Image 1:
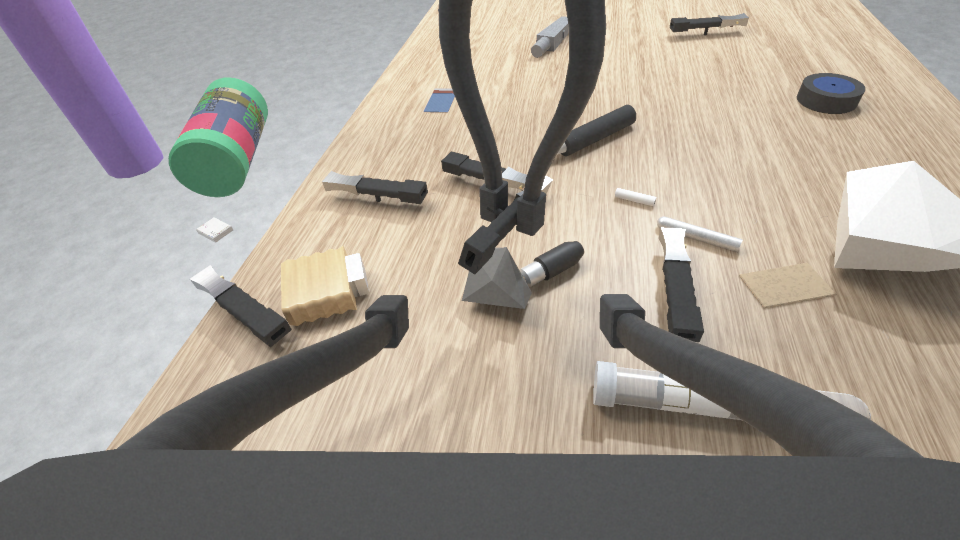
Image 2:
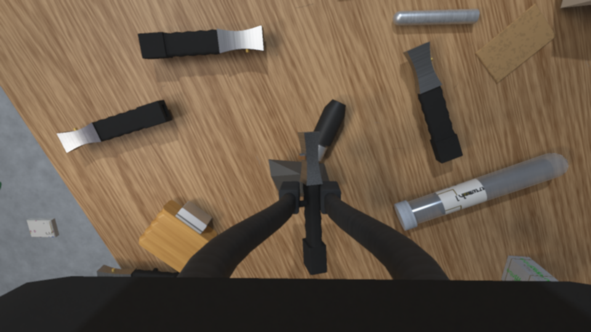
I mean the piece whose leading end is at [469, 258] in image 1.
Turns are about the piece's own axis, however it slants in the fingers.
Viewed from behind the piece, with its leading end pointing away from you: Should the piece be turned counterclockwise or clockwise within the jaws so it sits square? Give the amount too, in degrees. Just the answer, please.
clockwise, 16°
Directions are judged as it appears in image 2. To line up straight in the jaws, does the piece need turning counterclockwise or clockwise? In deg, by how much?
clockwise, 16°
